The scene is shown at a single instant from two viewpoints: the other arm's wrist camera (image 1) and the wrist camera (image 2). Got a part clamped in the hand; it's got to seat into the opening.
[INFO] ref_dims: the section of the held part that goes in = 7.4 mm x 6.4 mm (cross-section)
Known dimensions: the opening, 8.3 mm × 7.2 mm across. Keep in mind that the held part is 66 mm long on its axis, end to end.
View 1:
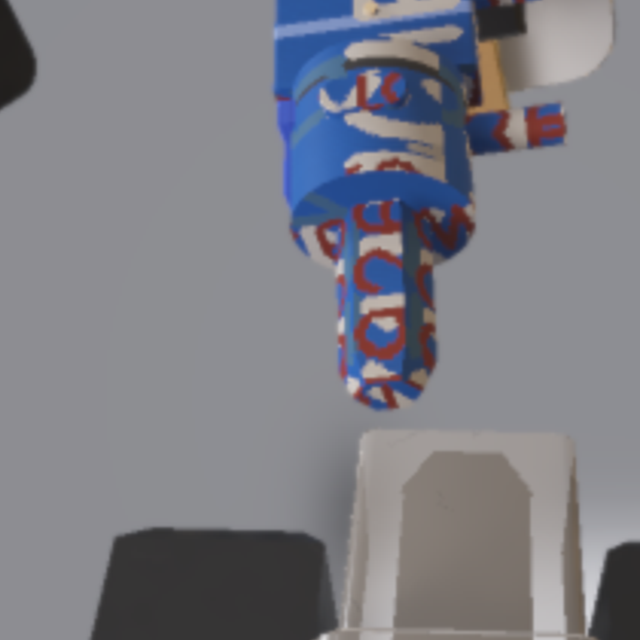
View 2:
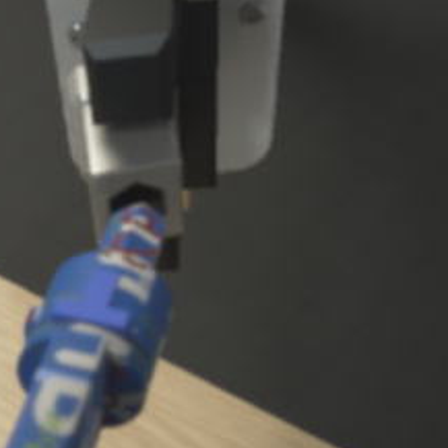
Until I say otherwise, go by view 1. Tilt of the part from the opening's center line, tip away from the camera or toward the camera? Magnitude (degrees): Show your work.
Tip at (388, 395)
30 mm back along its center line: (379, 77)
If it were straight, that would be at (411, 168)
The difference has a component of 98.5 px toward the camera
At about 10.17 px/mm, that's 98.5 / 10.17 = 9.7 mm
Its back end leans asin(9.7 / 30) = 19° that way, so its tip points away from the camera
Answer: away, 19°
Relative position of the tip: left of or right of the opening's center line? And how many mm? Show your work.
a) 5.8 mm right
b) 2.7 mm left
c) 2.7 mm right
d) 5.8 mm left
Tip at (388, 395), opening at (466, 491)
Gap along the axis ≈ 8.9 mm
Pushed straight in, it lands at (379, 488)
Its miss has a component of 87.4 px left
Scale that way ≈ 15.14 px/mm
Offset = 87.4 / 15.14 = 5.8 mm
Answer: d
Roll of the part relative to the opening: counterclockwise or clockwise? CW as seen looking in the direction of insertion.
clockwise
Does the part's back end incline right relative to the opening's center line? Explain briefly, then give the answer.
Tip at (388, 395)
30 mm back along its center line: (379, 77)
If it were straight, that would be at (411, 168)
The difference has a component of 33.9 px left
At about 11.51 px/mm, that's 33.9 / 11.51 = 2.9 mm
Its back end leans asin(2.9 / 30) = 6° that way, so its tip points right
Answer: no
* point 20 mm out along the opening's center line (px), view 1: (471, 301)
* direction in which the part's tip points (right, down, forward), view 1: [0.05, 0.89, -0.46]
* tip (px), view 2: (141, 219)
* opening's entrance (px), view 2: (137, 207)
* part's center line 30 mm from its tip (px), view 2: (73, 402)
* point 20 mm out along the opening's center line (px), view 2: (155, 316)
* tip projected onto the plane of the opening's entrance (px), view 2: (134, 173)
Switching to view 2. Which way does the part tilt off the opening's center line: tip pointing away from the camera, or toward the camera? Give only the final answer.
away
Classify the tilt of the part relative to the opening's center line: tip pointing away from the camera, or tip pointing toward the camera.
away
